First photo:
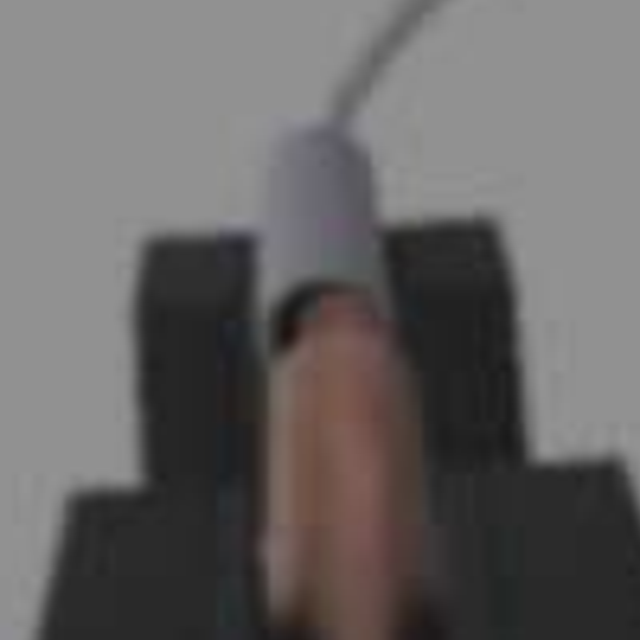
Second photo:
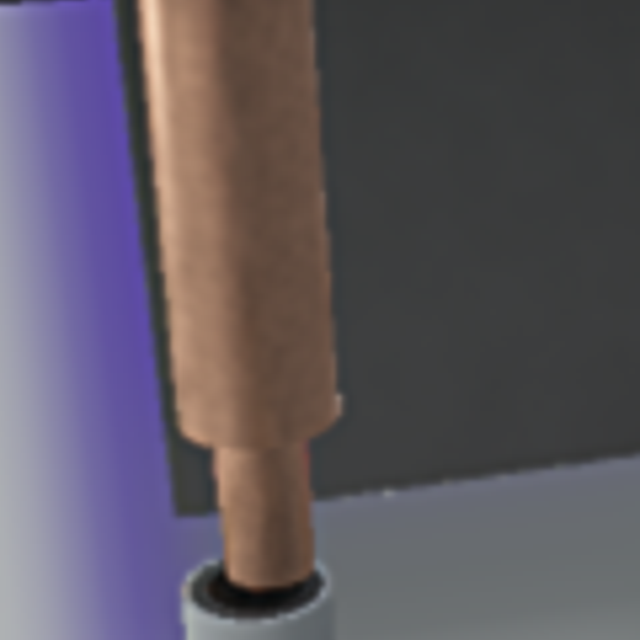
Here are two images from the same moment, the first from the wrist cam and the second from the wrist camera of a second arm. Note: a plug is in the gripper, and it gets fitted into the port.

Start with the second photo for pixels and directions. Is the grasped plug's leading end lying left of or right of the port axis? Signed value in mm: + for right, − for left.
1
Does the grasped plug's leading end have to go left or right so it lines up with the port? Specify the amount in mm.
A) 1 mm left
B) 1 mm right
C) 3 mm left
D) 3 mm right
A
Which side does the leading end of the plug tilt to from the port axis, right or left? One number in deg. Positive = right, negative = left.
0.2
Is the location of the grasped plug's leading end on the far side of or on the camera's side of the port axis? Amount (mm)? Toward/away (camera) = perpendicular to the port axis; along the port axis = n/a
1 mm to the far side
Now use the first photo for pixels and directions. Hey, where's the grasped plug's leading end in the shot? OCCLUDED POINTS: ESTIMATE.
[339, 324]
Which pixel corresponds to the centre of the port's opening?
[325, 333]
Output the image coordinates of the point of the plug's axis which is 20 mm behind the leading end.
[347, 462]
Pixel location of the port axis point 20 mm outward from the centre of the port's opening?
[332, 472]
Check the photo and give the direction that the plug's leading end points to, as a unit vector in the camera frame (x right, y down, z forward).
[-0.06, -0.22, 0.97]
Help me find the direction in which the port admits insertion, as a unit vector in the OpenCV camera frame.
[-0.06, -0.22, 0.97]
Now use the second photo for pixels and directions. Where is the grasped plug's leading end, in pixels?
[271, 576]
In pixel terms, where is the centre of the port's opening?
[256, 586]
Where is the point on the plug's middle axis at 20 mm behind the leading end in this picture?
[246, 272]
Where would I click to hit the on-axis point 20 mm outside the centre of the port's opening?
[231, 280]
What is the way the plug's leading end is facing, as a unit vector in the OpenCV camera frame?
[0.07, 0.95, 0.30]
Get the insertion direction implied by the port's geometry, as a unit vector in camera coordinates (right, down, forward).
[0.06, 0.95, 0.30]
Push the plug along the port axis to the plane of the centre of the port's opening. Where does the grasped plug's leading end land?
[272, 578]
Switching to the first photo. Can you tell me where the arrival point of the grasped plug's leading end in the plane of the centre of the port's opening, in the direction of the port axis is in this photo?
[339, 323]
